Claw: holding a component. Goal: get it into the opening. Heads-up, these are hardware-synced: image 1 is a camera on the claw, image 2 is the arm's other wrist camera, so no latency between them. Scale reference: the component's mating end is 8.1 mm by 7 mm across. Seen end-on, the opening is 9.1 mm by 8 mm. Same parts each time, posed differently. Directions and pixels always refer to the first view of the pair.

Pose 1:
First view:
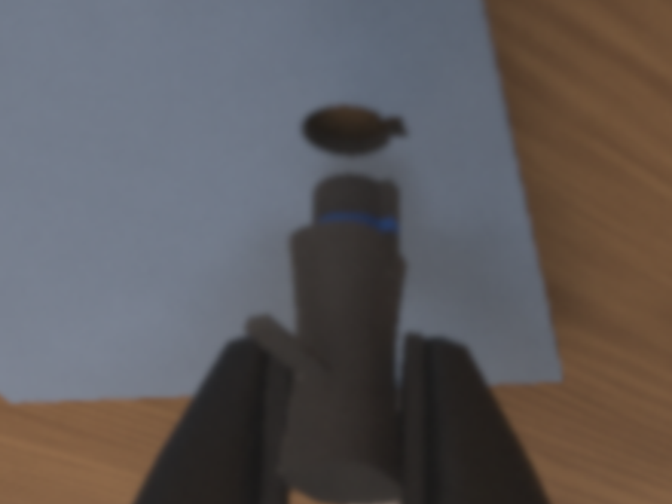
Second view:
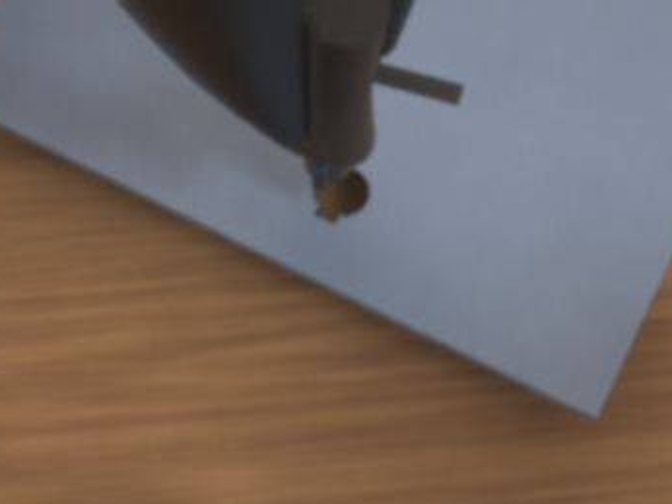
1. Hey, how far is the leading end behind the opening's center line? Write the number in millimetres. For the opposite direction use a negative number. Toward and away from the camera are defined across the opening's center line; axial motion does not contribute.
2
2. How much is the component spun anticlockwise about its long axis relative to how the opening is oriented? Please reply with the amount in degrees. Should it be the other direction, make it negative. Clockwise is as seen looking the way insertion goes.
11
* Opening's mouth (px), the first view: (347,131)

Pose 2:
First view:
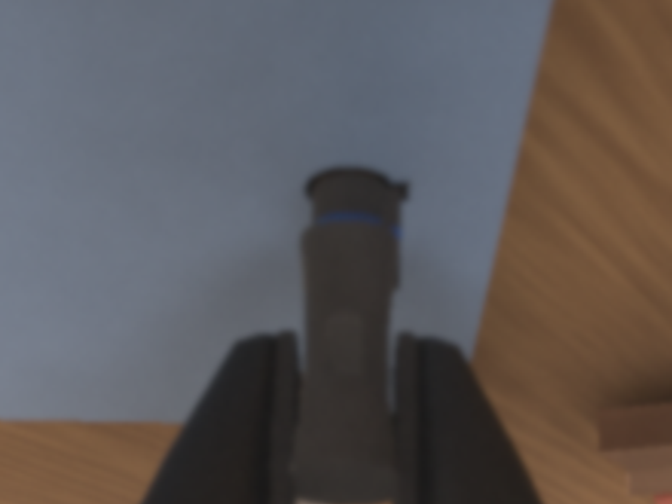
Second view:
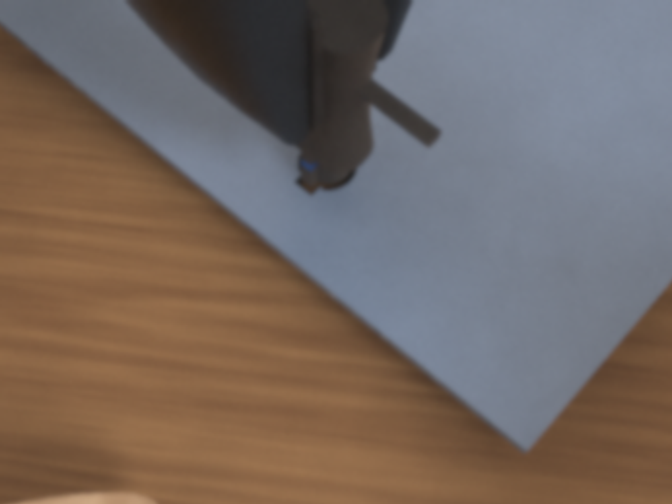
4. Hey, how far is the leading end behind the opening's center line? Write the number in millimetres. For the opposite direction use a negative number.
0
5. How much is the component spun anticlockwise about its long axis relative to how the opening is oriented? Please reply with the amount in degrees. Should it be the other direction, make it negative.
0
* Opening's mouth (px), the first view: (350,190)
